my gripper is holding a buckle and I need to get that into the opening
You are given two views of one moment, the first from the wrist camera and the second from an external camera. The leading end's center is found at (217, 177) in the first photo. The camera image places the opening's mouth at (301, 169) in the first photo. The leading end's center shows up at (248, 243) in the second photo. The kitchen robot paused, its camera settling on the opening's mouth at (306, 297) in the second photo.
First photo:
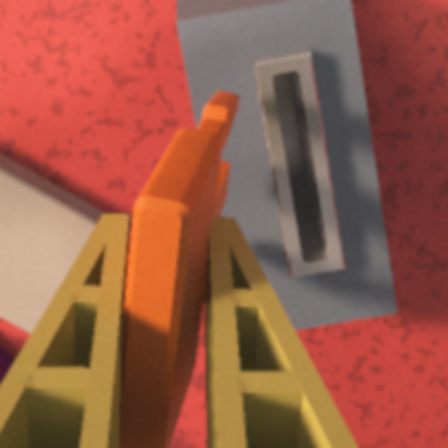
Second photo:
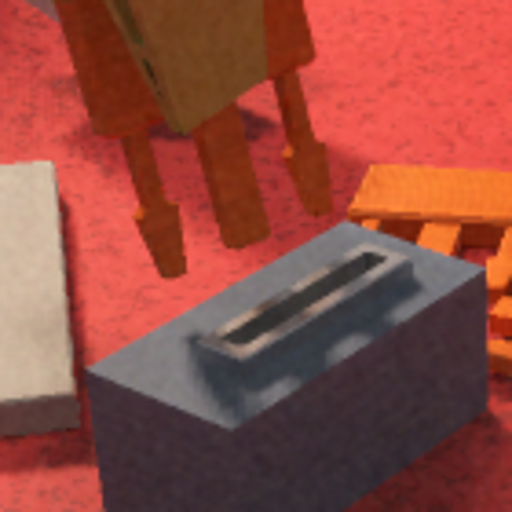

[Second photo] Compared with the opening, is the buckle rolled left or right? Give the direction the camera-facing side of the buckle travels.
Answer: left
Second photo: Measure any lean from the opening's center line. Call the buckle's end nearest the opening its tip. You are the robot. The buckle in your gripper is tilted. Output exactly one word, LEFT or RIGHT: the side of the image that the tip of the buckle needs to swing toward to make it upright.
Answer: LEFT
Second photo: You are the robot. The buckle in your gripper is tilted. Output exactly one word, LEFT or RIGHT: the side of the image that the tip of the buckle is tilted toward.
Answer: RIGHT
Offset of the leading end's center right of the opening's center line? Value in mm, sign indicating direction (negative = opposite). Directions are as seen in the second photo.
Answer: -9.0
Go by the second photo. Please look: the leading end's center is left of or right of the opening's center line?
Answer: left
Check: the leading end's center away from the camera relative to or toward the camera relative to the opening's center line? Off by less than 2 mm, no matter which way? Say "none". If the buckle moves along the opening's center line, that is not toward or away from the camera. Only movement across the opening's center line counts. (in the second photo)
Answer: away
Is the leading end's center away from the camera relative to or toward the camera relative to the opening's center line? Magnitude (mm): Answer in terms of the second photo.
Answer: 12.6 mm away
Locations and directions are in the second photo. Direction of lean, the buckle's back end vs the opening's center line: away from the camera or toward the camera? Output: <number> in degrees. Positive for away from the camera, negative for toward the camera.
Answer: +9
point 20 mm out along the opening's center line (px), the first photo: (318, 217)
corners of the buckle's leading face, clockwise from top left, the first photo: (216, 90), (239, 94), (218, 260), (196, 255)
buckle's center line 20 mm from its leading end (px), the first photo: (194, 233)
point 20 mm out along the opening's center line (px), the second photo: (299, 186)
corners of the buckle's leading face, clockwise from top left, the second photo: (158, 276), (322, 207), (334, 210), (170, 280)
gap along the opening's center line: 4.3 mm
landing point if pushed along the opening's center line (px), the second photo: (250, 265)
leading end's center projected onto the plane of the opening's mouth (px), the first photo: (216, 168)
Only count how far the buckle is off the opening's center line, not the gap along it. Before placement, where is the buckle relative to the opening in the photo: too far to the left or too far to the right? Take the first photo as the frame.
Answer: It's too far to the left.
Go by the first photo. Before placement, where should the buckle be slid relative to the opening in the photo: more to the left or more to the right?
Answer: It should be slid more to the right.
